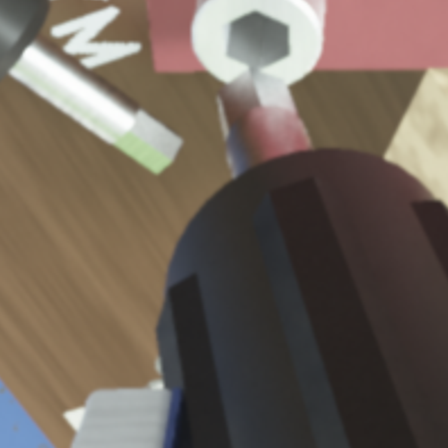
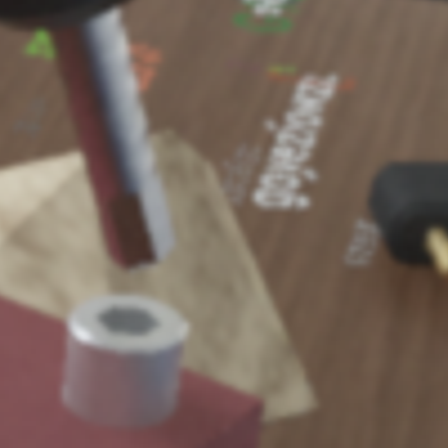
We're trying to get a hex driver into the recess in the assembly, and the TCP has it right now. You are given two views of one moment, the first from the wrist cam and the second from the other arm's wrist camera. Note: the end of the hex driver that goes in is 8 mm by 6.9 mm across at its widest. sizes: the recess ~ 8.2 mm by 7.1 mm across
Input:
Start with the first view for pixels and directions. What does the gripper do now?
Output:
Tilt the hex driver's back end 11° left and 16° to the far side, pivoting on its tip. Twist it 2° clockwise, as seen from its back end. Move the hex driver 1.8 mm to the near side. Then push it straight in.
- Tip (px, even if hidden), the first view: (252, 100)
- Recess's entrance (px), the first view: (256, 40)
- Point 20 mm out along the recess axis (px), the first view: (238, 168)
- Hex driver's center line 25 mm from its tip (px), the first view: (291, 219)
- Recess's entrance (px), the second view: (128, 320)
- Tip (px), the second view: (143, 255)
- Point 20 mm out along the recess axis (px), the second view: (146, 160)
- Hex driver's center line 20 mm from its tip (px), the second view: (102, 99)
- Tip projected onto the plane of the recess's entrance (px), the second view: (136, 315)
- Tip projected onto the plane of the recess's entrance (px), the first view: (258, 54)
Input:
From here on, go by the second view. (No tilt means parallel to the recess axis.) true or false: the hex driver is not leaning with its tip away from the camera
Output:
false
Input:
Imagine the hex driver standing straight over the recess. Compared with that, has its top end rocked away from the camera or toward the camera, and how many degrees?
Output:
Toward the camera, 5 degrees.
